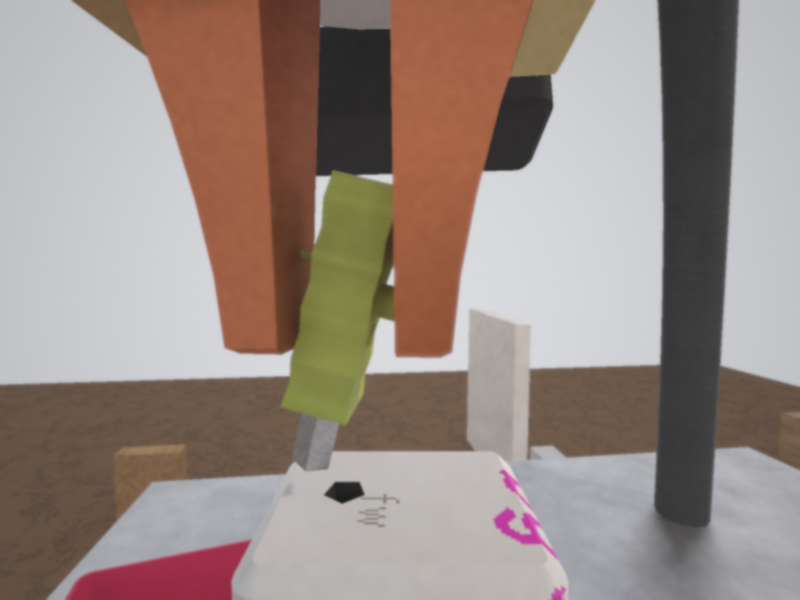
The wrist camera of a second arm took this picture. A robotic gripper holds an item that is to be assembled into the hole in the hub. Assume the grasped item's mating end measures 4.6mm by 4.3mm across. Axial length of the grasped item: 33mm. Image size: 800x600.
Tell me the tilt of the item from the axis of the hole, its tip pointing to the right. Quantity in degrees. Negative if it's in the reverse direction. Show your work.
Tip at (311, 461)
30 mm back along its center line: (367, 211)
If it were straight, that would be at (305, 204)
The difference has a component of 60.8 px to the right
At about 9.24 px/mm, that's 60.8 / 9.24 = 6.6 mm
Its rear end leans asin(6.6 / 30) = 13° that way, so its tip points to the left
Answer: -13

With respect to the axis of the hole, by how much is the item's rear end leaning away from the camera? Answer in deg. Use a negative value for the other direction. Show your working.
If it were straight, the item would be seen about 63° from end-on
It's seen about 58° from end-on
Its rear end leans 63 - 58 = 5° nearer to the camera, so its tip points further from the camera
Answer: -5

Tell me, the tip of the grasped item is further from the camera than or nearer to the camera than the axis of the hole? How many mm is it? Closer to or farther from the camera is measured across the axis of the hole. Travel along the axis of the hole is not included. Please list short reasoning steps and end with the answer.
Tip at (311, 461), hole at (345, 491)
Gap along the axis ≈ 3.7 mm
Pushed straight in, it lands at (312, 490)
Its miss has a component of 3.5 px further from the camera
Scale that way ≈ 4.67 px/mm
Offset = 3.5 / 4.67 = 0.7 mm
Answer: 0.7 mm further

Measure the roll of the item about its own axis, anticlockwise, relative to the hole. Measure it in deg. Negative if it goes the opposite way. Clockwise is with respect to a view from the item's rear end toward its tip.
-6

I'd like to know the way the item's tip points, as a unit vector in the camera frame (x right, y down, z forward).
[-0.23, 0.96, 0.16]
